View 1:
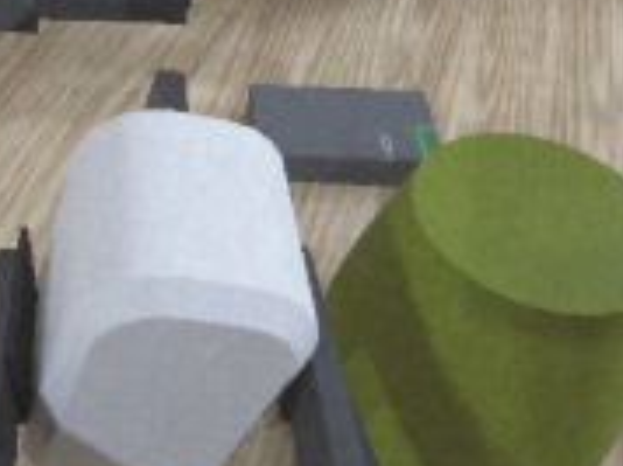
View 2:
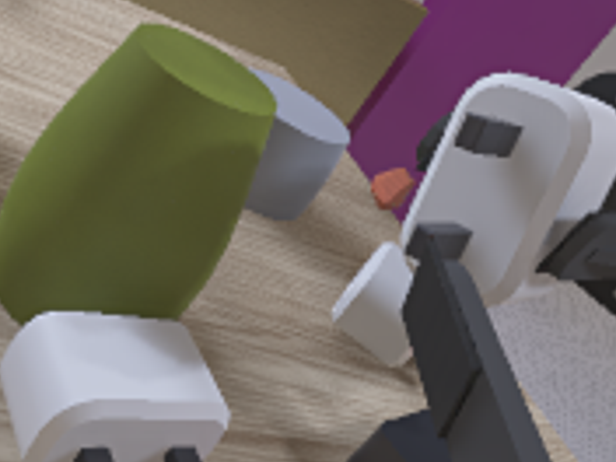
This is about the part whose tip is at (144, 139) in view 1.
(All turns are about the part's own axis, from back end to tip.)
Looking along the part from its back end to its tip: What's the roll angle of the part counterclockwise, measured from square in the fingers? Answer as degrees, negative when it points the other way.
-15
